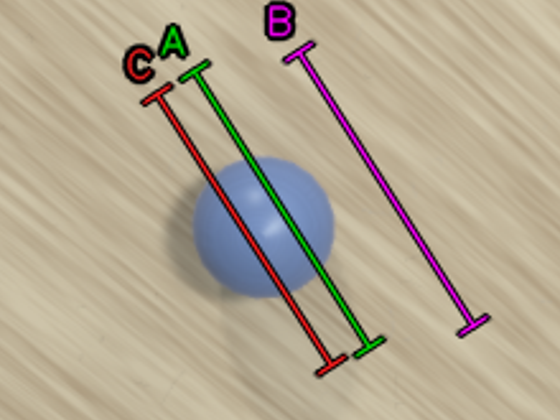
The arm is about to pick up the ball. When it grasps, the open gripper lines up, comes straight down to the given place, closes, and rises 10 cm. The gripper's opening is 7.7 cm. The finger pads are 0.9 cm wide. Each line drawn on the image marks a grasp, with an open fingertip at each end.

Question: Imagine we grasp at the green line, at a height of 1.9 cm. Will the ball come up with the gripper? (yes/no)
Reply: yes
